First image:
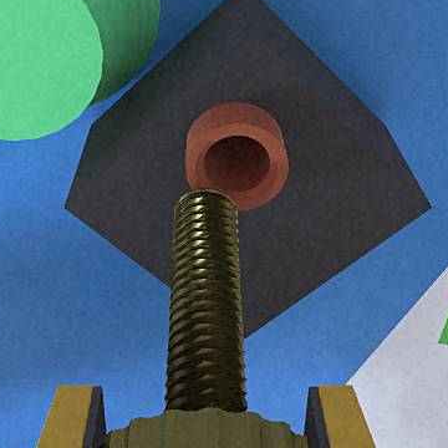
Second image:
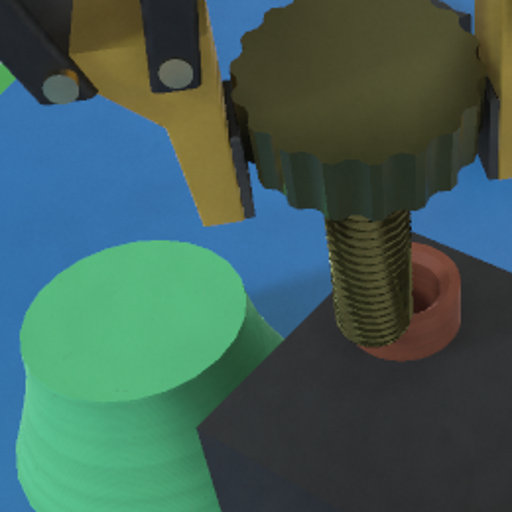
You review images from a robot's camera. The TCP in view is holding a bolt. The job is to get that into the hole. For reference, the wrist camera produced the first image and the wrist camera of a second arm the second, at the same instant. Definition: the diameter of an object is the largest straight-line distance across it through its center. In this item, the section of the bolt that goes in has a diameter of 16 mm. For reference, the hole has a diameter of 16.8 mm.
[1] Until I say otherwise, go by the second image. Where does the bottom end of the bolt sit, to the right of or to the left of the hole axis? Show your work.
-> Leading end at [374, 316], hole at [401, 281]
Gap along the axis ≈ 1.7 mm
Pushed straight in, it lands at [374, 322]
Its miss has a component of 29.9 px left
Scale that way ≈ 4.72 px/mm
Offset = 29.9 / 4.72 = 6.3 mm
=> left
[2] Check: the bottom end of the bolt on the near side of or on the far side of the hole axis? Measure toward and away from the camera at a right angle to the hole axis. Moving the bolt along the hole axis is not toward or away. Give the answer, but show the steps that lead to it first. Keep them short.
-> The second image: leading end at [374, 316], hole at [401, 281]
The first image: leading end at [205, 207], hole at [237, 169]
Let g be the gap along the axis, d the offset away from the second image's camera, and s the offset to the right in the second image
s ≈ -6.3 mm
In the second image it looks -6.8 mm out along the axis: 0.72 g + 0.7 d + 0.01 s = -6.8
In the first image it looks 8.8 mm out along the axis: 0.55 g - 0.81 d + 0.2 s = 8.8
Solving: g = 1.6 mm, d = -11.3 mm
=> near side
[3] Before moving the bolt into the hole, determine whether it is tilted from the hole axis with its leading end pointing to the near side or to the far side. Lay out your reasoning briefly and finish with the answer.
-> Leading end at [374, 316]
50 mm back along its center line: [363, 157]
If it were straight, that would be at [355, 116]
The difference has a component of 36.1 px to the near side
At about 3.49 px/mm, that's 36.1 / 3.49 = 10.3 mm
Its tail end leans asin(10.3 / 50) = 12° that way, so its leading end points to the far side
=> far side
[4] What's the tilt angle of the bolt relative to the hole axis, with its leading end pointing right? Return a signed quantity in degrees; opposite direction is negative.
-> -1
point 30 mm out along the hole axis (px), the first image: [245, 251]
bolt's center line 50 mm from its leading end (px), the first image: [205, 414]
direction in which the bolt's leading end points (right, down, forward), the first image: [0.01, -0.59, 0.80]
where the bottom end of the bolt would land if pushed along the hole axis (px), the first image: [205, 203]
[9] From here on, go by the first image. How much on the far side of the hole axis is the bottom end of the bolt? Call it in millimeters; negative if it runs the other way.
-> 9.9
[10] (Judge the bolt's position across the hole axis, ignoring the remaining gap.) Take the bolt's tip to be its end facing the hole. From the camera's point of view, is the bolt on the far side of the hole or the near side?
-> The far side
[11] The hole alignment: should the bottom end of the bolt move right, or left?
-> right
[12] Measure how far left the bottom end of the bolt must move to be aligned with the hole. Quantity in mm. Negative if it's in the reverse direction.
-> -8.4
